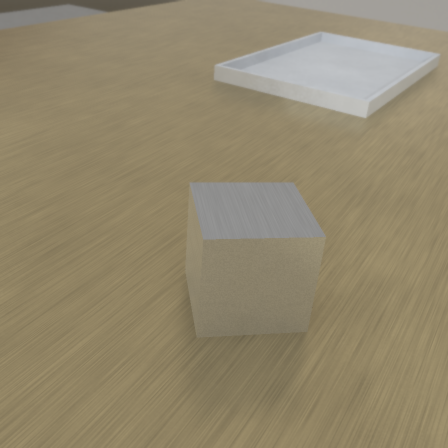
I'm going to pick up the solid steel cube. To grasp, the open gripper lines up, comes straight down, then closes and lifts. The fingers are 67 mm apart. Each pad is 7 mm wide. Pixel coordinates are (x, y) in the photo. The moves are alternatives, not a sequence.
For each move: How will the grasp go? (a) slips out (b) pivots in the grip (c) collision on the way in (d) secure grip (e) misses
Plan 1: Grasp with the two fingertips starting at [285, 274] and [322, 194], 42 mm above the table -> a
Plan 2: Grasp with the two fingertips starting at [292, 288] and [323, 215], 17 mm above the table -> c
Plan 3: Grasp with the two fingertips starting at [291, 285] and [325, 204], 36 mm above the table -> a
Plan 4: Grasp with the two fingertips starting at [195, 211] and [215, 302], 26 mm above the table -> d
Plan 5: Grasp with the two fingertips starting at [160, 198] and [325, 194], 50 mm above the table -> e
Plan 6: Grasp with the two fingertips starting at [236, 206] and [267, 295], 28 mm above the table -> d
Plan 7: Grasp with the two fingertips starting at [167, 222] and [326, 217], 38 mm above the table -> d
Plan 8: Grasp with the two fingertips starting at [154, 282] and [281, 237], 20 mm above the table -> c
